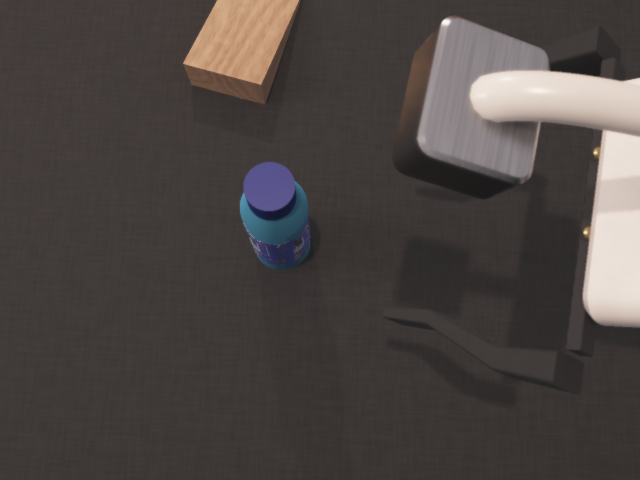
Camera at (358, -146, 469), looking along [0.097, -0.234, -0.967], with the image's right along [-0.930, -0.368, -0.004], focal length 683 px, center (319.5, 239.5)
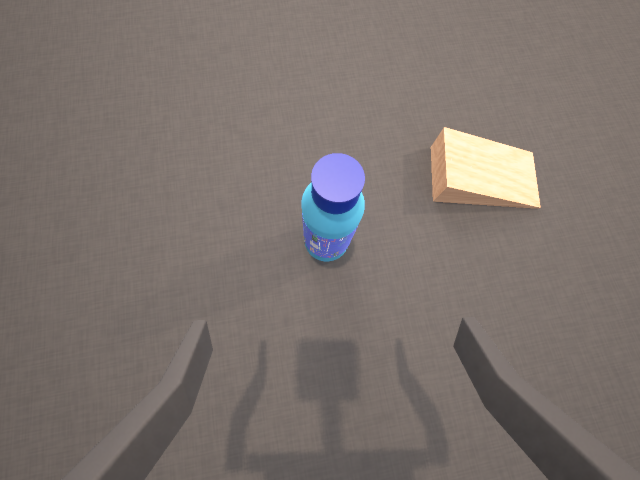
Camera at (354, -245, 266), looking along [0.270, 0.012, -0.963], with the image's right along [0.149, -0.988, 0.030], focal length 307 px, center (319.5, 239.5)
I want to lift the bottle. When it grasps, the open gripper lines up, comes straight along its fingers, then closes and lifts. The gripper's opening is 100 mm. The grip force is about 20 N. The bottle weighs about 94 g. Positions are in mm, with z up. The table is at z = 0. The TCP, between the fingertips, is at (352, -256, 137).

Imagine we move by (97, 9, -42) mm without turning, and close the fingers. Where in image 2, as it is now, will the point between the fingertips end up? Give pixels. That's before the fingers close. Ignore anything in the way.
(337, 168)

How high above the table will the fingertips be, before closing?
94 mm

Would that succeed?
Yes.
